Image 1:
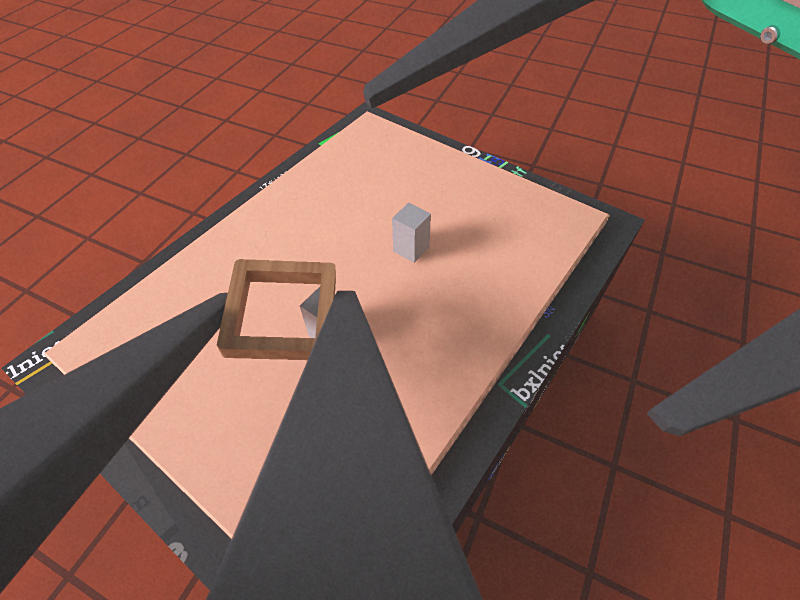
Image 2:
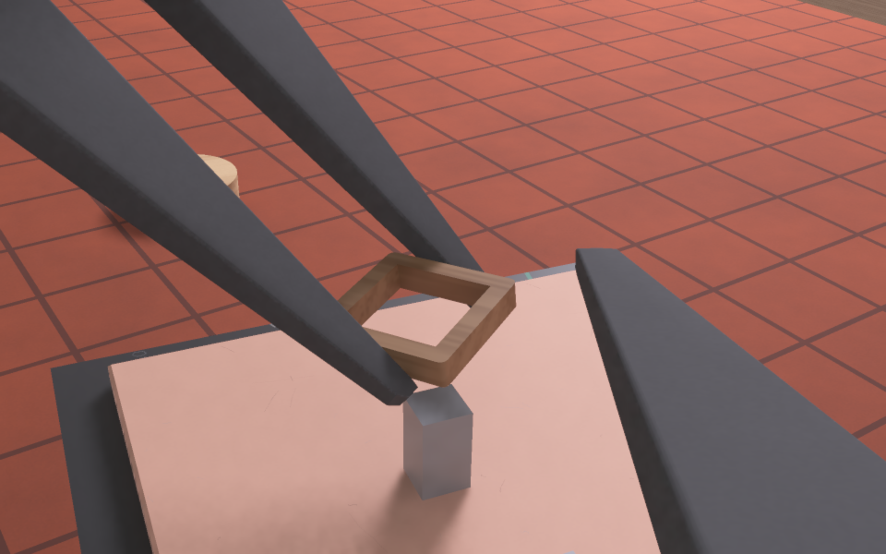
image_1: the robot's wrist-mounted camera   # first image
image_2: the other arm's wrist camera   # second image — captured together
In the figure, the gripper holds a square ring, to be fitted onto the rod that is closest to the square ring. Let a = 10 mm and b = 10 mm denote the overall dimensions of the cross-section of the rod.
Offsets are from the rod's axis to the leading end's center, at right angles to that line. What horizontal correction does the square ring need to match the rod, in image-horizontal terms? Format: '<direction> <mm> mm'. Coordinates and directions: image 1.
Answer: right 12.0 mm
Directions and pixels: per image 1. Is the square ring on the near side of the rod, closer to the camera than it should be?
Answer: Yes
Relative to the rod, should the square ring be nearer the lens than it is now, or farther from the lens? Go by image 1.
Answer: Farther
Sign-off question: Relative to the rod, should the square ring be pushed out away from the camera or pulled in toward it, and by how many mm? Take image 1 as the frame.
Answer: Out away from the camera, 6.2 mm
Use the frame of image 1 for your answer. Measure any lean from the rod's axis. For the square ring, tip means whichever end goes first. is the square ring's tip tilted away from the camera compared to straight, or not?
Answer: yes
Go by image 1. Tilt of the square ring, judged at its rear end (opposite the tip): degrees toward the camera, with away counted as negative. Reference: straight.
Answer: 5°
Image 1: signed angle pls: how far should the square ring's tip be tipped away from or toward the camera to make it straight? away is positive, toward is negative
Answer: -5°
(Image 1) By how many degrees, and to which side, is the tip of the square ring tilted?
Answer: 4° to the left
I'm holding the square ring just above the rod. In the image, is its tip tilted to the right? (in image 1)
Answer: No
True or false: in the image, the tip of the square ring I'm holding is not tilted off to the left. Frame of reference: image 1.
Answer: False
